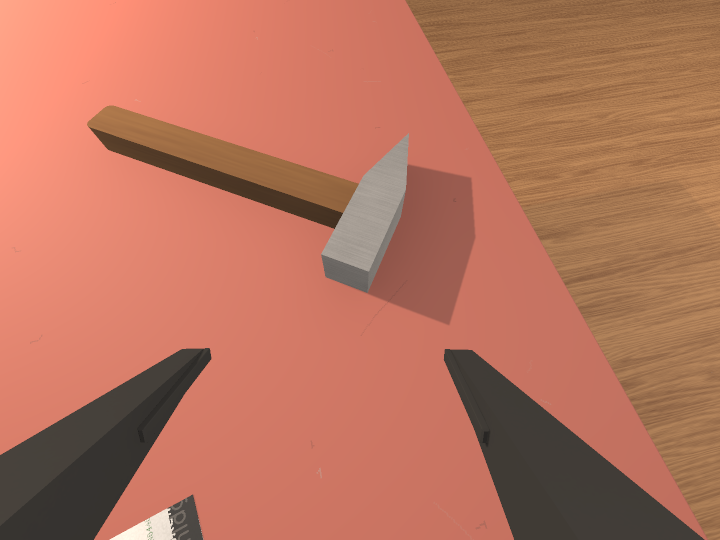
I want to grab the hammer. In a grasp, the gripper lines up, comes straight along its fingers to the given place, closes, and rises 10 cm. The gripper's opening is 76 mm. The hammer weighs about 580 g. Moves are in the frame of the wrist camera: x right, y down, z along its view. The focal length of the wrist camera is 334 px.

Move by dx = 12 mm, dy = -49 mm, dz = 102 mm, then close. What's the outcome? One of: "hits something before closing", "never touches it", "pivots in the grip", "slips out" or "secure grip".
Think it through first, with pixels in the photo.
Open fingertips: (302, 235) and (422, 235)
Their height above the table: 7 mm
Way in: clear.
The fingers overlap it by 31 mm from their tips.
Width at the pads: 38 mm
Once gripped, the pads press on it head-on.
Weight: about 580 g
Center of mass: (354, 211)
The pads can hold that.
Answer: secure grip

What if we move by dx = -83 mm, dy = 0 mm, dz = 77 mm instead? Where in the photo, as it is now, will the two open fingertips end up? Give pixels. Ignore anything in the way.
(123, 318) and (260, 319)

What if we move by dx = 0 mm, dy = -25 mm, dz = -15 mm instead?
(187, 277) and (458, 279)
